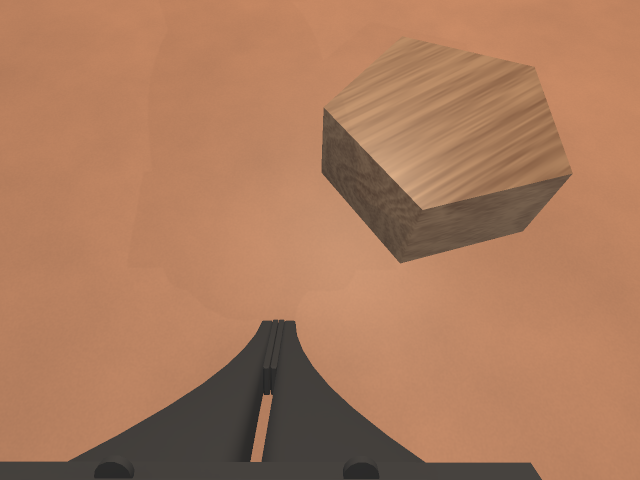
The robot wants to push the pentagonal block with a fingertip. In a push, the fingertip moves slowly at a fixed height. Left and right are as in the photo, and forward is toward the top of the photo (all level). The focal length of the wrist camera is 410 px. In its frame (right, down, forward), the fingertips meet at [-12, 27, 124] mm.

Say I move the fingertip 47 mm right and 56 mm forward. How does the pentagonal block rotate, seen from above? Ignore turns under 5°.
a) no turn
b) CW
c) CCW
a
